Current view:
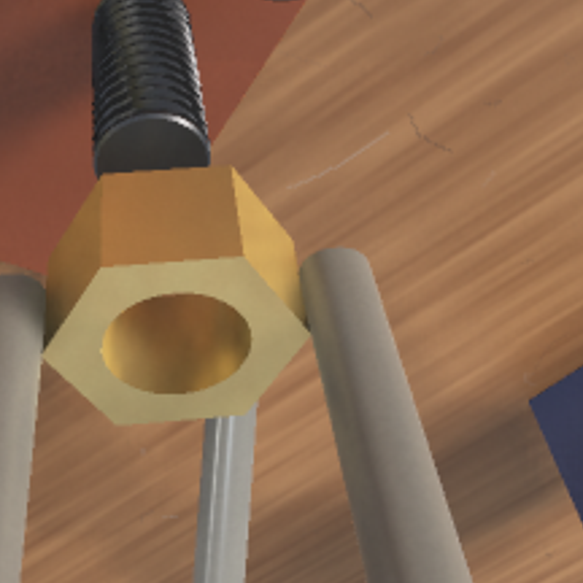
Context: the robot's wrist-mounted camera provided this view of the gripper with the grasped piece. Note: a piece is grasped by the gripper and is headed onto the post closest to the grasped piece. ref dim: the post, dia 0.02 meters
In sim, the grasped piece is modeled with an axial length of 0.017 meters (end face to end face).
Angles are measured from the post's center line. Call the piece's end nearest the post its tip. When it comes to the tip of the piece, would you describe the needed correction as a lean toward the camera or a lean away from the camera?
Away
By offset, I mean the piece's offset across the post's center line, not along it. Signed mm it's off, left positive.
-2 mm
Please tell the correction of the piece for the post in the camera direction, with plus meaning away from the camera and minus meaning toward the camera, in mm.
-4 mm
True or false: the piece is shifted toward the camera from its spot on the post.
False
